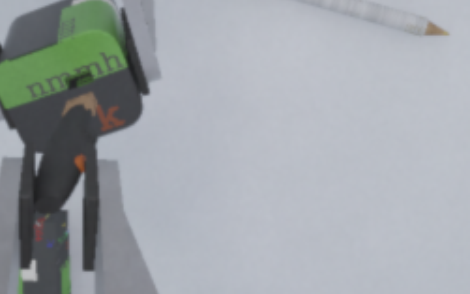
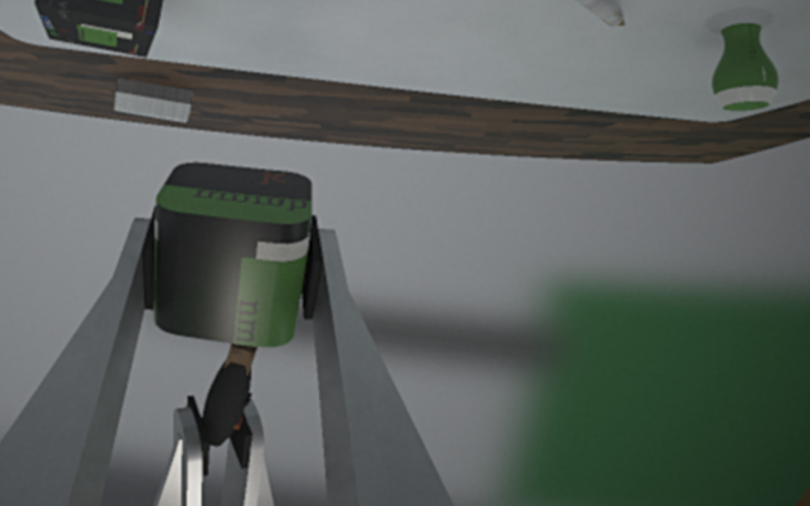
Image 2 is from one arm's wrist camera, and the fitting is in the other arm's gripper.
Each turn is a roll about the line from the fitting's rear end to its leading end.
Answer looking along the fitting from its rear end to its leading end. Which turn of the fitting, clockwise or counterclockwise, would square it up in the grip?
clockwise
